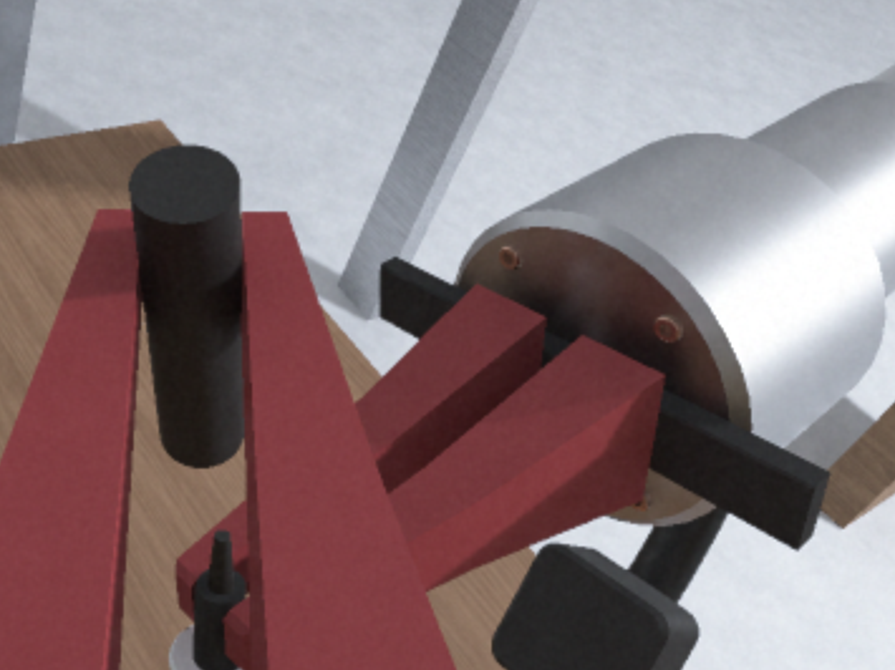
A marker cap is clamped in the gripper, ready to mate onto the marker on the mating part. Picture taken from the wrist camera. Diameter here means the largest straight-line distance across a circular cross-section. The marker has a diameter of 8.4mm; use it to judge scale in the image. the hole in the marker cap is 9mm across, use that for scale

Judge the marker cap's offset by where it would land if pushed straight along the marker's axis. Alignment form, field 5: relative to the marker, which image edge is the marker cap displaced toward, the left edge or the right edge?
Left edge

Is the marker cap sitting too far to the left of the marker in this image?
Yes

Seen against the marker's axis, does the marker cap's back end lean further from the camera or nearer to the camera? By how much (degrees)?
nearer, 22°

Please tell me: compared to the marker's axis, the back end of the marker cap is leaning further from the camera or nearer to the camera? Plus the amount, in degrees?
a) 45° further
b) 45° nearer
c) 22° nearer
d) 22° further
c

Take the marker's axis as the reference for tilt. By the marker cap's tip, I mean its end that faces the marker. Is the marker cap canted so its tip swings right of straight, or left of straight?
Right

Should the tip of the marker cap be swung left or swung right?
It should be swung left.

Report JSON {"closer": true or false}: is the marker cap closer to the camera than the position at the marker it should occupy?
{"closer": true}

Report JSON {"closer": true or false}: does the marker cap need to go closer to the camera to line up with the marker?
{"closer": false}

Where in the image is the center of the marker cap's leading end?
x=202, y=431

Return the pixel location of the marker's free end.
x=222, y=535

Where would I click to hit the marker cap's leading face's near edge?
x=201, y=469

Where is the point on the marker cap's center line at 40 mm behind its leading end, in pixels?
x=188, y=238

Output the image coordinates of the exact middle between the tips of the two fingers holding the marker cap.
x=192, y=235

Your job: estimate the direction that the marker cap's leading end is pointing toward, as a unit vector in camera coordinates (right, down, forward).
[0.04, 0.68, 0.73]

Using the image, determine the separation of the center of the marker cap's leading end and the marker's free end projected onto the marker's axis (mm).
19.4 mm

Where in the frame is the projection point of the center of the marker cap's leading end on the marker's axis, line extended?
x=225, y=426

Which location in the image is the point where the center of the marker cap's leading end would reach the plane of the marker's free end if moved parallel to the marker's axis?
x=200, y=541
